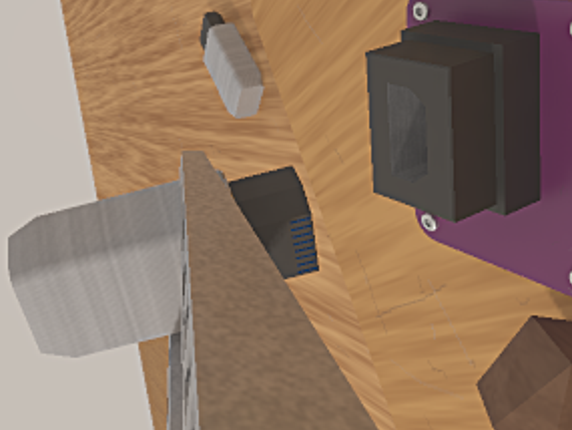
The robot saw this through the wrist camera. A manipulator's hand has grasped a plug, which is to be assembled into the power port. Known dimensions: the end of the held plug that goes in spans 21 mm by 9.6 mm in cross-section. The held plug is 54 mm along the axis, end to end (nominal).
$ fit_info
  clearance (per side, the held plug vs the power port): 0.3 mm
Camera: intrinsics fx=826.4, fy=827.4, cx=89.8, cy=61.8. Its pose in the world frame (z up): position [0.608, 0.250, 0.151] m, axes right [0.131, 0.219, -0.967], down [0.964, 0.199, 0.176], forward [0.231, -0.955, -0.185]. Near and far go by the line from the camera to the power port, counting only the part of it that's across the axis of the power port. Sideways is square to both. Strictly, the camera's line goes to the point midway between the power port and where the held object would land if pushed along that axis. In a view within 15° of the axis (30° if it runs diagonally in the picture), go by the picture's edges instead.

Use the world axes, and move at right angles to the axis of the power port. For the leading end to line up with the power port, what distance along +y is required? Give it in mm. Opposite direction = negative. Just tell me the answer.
-13

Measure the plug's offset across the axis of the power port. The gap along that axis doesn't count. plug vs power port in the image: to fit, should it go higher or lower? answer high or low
high

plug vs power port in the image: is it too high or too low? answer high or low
low

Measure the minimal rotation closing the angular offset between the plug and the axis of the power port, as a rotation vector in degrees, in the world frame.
[-27, -7, 2]

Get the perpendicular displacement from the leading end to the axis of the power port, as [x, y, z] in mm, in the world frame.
[-3.2, -12.5, 3.3]

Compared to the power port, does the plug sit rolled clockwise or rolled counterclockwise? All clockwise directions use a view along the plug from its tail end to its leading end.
Clockwise

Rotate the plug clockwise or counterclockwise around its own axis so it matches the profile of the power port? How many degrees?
17° counterclockwise

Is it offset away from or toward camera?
Toward

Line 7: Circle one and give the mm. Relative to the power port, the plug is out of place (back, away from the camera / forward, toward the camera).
Forward, toward the camera, 10 mm

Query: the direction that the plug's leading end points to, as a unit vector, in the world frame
[-0.13, 0.20, -0.97]

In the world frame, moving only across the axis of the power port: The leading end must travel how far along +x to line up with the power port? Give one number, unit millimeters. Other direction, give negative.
-3

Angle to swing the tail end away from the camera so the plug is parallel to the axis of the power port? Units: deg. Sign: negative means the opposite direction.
-27

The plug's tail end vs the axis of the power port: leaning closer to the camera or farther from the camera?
Farther

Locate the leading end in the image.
[307, 224]

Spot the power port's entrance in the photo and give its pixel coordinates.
[407, 135]

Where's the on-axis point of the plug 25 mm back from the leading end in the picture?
[175, 257]

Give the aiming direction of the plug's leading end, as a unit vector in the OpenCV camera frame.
[0.97, -0.26, -0.04]

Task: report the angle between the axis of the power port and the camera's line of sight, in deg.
46

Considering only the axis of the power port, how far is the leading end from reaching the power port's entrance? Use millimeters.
40 mm

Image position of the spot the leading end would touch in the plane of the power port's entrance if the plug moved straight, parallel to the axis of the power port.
[458, 164]
